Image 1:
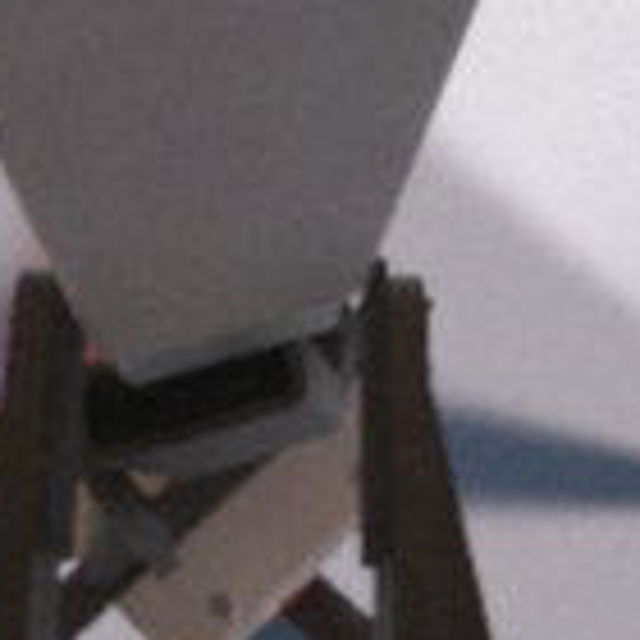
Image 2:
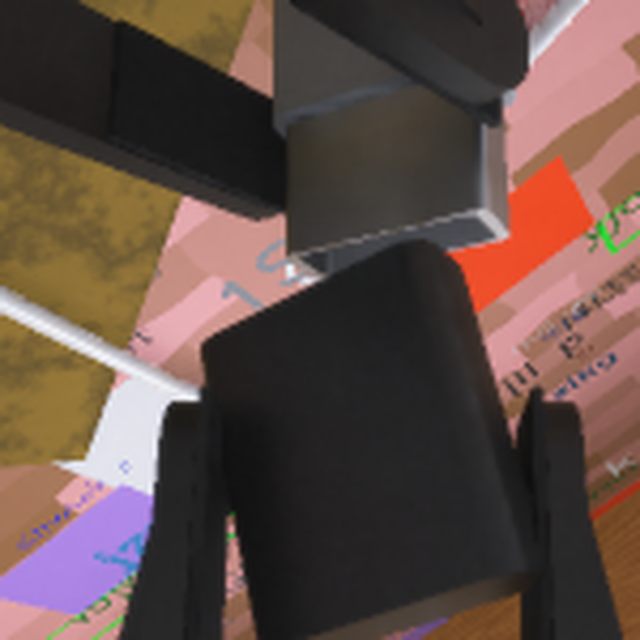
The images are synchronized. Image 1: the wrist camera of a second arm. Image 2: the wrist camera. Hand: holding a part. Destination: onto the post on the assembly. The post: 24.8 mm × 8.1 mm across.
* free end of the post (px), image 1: [223, 322]
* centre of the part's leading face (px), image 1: [182, 386]
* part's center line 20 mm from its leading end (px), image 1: [220, 405]
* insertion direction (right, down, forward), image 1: [0.00, -0.22, -0.97]
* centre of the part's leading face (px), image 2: [328, 309]
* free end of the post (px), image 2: [395, 247]
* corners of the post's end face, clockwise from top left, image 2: [281, 257], [486, 207], [513, 237], [318, 281]
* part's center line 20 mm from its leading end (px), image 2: [370, 480]
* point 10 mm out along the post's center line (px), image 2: [397, 332]
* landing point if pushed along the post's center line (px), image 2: [327, 245]
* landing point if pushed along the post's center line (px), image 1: [179, 372]
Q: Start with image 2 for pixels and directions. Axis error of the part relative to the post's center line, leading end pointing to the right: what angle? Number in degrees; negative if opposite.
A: -12.0
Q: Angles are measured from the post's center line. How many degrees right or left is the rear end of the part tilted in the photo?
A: 12.0° right.
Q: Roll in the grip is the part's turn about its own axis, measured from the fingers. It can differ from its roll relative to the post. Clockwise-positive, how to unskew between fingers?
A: +28.5°
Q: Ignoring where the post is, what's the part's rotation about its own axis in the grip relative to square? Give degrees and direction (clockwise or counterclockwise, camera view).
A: 28.5° counterclockwise
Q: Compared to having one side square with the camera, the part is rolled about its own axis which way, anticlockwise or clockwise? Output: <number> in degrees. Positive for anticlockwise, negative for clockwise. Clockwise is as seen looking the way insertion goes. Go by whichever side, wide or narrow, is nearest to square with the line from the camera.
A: 25.7
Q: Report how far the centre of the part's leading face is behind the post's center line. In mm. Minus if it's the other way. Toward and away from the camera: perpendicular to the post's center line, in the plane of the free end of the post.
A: -1
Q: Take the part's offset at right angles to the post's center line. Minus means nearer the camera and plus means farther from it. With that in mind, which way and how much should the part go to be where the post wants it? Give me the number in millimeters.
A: +1 mm
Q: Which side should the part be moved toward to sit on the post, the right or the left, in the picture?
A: right
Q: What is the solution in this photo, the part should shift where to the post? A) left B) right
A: B
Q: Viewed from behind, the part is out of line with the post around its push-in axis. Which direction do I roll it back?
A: Clockwise
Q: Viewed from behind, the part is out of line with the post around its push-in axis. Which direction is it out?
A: Counterclockwise
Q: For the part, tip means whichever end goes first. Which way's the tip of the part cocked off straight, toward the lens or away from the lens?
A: Away
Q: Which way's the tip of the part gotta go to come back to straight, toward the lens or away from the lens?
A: Toward
